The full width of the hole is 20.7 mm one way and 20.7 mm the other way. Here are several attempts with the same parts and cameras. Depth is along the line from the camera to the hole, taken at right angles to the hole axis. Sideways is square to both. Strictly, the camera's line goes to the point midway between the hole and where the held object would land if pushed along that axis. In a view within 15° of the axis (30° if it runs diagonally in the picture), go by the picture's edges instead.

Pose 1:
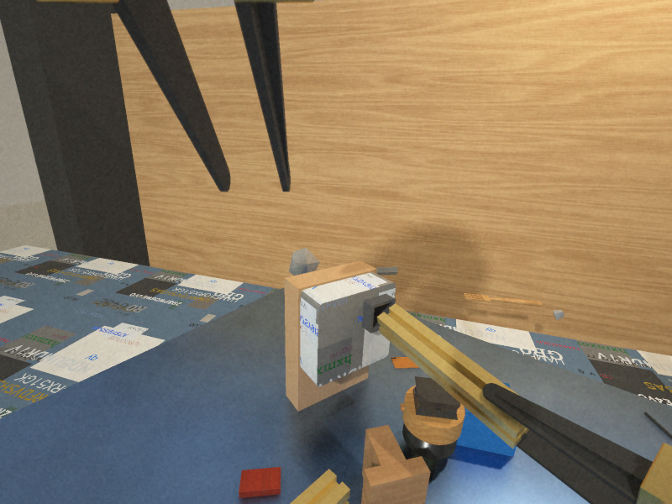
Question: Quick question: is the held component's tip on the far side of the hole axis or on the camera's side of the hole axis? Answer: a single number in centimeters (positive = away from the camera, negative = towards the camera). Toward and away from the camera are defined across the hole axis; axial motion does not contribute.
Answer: 0.26

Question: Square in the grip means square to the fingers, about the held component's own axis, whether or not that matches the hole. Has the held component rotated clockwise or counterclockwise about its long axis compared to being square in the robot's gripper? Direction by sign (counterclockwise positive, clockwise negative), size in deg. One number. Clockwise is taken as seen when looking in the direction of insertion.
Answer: 1

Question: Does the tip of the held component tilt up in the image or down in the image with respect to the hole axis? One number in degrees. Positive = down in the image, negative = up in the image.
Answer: -5

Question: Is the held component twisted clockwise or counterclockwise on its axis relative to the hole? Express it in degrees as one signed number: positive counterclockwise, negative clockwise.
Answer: 22
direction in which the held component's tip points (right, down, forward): [-0.57, -0.41, 0.71]

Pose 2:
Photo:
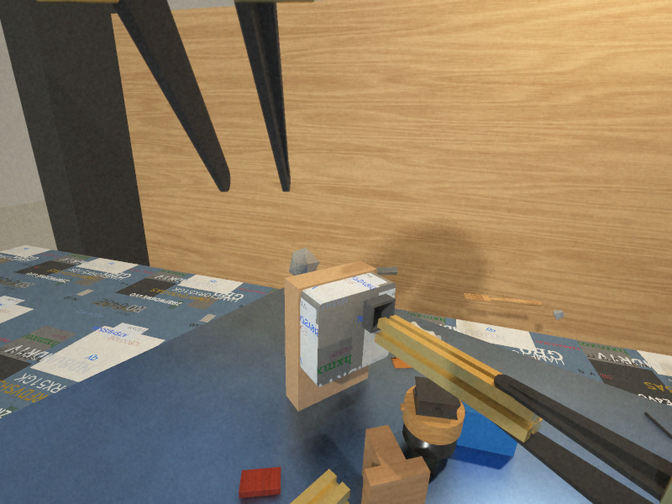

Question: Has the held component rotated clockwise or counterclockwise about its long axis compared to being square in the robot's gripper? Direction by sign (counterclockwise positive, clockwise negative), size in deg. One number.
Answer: -13

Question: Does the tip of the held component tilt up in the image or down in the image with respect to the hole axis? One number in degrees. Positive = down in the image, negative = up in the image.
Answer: 2

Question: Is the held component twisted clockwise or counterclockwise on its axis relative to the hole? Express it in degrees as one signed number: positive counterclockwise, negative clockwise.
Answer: -9
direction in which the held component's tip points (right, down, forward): [-0.60, -0.27, 0.75]
